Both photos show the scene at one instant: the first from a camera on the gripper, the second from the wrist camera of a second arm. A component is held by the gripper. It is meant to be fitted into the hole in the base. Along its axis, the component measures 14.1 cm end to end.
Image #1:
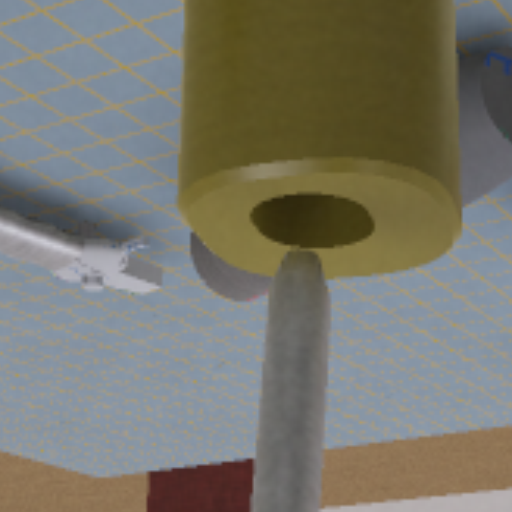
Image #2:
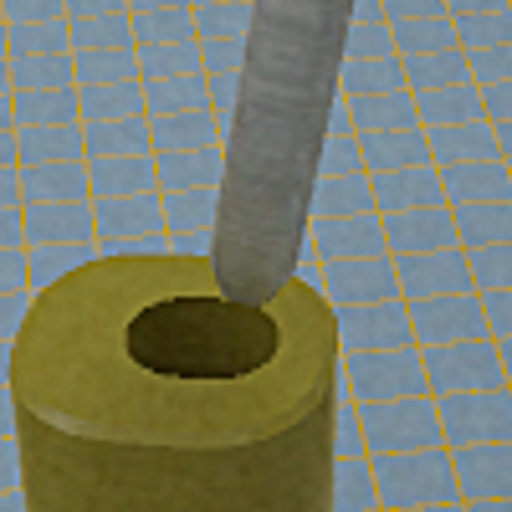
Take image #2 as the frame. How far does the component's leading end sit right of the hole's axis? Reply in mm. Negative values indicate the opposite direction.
4.3
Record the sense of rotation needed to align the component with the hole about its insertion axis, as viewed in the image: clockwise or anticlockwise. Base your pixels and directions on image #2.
anticlockwise
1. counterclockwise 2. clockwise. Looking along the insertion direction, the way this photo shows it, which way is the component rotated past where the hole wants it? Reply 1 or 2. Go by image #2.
2
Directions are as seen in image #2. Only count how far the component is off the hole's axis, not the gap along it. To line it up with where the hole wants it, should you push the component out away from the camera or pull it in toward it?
Push out
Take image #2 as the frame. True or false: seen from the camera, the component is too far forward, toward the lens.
True
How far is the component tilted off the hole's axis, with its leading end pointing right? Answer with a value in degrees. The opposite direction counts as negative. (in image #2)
-10
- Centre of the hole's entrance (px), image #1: x=313, y=222
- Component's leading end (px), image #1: x=303, y=261
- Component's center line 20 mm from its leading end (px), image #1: x=290, y=444
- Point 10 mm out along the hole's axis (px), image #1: x=312, y=311
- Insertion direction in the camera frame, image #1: [0.00, -0.95, 0.31]
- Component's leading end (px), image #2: x=245, y=292
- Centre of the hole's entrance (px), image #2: x=202, y=337
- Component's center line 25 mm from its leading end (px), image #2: x=289, y=68
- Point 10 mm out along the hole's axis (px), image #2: x=199, y=254
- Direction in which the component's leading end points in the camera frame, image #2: [-0.11, 0.69, 0.71]
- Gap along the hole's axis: 6.1 mm
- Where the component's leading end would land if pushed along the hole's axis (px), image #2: x=246, y=341
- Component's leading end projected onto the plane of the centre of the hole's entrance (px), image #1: x=303, y=206
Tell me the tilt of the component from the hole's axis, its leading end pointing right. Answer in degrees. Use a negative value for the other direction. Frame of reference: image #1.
3
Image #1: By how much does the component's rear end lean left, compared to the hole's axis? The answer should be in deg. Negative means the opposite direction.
3
